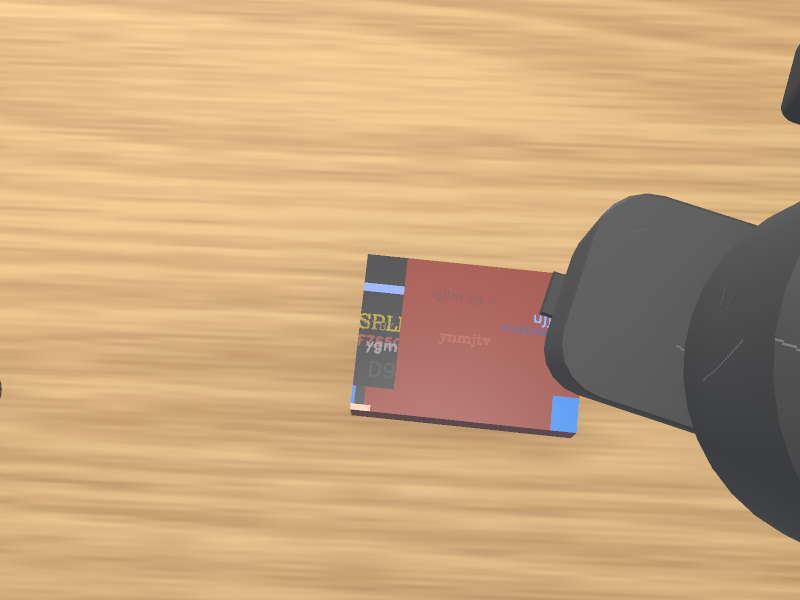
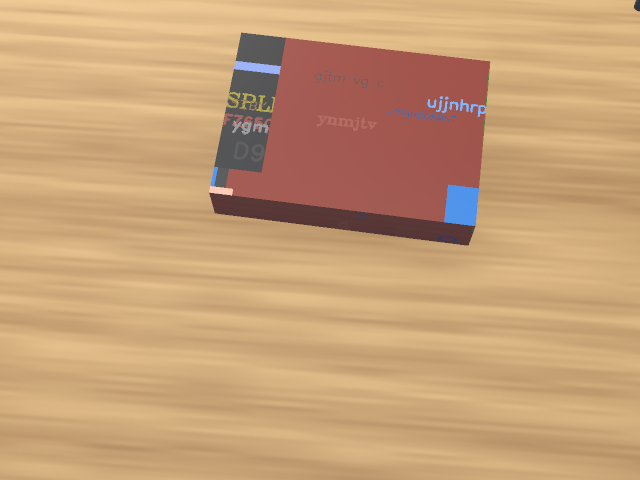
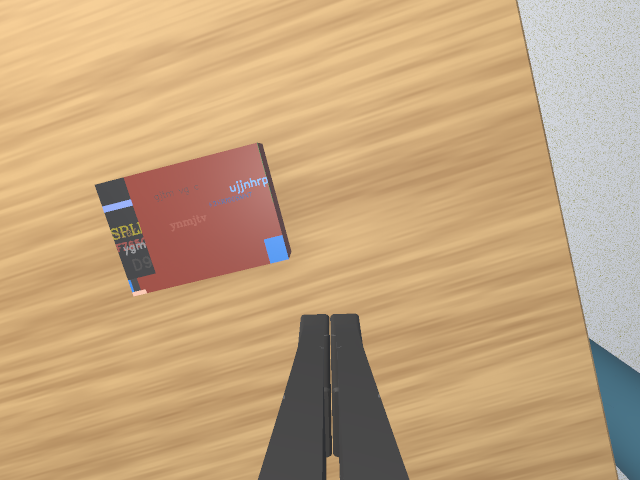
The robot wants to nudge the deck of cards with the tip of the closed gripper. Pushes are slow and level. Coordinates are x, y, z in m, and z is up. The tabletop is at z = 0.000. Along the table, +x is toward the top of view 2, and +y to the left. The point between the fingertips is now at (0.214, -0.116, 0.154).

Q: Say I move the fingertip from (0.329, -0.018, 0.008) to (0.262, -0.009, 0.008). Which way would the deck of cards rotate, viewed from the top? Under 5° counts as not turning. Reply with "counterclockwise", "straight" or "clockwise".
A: counterclockwise
